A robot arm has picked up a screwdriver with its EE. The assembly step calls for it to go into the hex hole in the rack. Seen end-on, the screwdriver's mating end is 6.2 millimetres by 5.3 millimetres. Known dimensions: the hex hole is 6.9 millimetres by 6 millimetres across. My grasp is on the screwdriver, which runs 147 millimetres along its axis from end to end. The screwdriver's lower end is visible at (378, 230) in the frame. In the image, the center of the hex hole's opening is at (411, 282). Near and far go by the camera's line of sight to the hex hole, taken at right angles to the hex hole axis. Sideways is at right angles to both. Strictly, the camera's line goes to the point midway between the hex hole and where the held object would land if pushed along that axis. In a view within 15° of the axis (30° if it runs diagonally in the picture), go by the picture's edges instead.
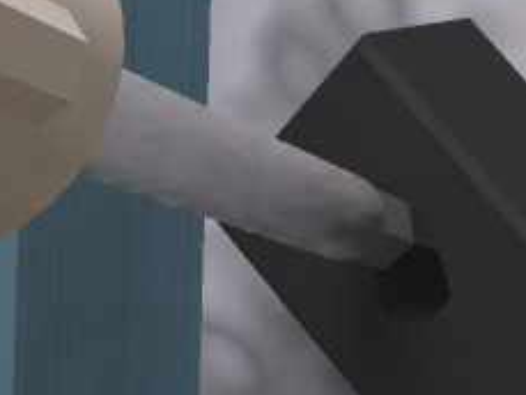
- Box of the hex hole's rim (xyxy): [374, 239, 449, 326]
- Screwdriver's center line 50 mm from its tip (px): (156, 143)
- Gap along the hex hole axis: 2 mm
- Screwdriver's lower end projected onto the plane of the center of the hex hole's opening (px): (390, 227)
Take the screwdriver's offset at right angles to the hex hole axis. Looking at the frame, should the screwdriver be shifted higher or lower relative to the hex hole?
Lower
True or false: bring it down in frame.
True
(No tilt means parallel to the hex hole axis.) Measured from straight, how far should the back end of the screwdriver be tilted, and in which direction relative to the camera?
18°, away from the camera
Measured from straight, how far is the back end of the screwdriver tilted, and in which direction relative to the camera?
18°, toward the camera
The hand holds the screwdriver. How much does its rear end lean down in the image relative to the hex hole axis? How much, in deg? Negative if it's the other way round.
-9
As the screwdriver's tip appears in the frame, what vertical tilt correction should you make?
Tip tilted up
